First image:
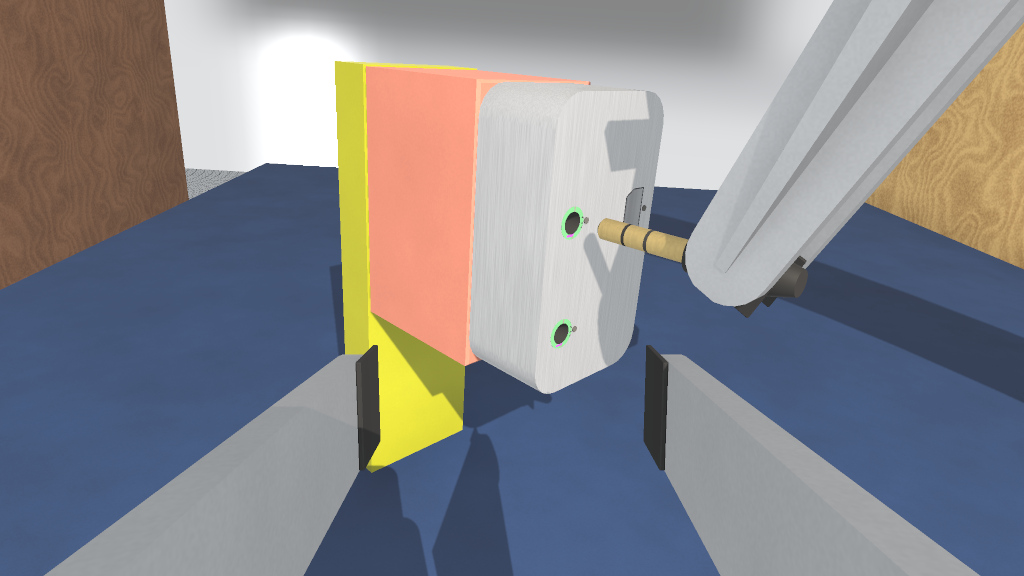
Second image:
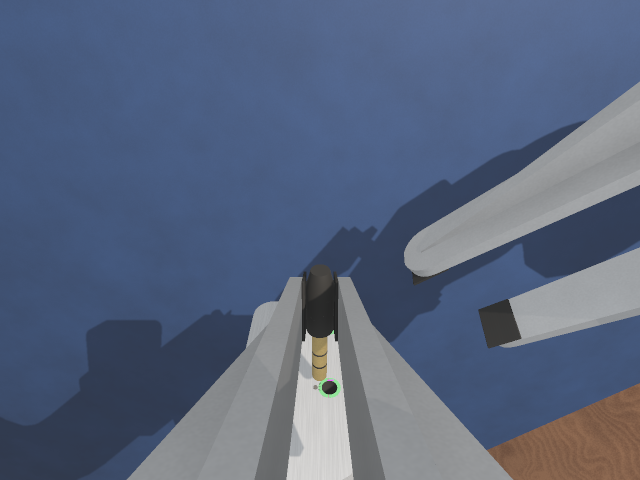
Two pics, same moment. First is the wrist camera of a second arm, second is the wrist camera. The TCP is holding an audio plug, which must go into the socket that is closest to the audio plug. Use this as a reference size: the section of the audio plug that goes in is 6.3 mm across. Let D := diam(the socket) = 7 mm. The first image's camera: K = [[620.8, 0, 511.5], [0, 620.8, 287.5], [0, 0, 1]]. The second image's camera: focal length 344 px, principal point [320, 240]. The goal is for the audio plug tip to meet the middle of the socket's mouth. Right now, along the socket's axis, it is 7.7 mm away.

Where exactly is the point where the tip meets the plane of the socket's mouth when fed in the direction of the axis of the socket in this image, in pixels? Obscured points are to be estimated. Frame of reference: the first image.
[582, 222]

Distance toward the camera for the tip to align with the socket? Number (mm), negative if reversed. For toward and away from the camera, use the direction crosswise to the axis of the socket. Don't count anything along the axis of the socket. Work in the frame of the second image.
0.2

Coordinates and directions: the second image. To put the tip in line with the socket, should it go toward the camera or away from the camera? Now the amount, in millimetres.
0.2 mm toward

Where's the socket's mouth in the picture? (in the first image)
[572, 223]

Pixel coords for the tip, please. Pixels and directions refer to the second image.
[319, 376]

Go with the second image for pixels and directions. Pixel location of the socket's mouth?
[329, 387]

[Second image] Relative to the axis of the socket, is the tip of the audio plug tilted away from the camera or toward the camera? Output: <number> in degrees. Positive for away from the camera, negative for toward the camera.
0.7

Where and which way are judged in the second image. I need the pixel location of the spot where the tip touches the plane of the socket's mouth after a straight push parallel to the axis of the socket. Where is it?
[319, 387]

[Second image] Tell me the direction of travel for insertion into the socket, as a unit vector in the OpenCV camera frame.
[0.00, 0.85, 0.53]

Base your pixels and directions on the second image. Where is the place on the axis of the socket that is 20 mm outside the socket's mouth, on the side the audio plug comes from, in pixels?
[330, 357]

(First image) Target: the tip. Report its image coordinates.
[602, 228]

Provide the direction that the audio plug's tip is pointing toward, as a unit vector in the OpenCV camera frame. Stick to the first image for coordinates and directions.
[-0.70, -0.29, 0.66]

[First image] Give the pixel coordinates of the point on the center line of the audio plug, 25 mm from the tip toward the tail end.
[676, 248]

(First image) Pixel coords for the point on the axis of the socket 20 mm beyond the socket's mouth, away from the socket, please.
[627, 239]

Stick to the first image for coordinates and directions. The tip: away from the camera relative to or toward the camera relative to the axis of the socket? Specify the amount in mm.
4.4 mm away
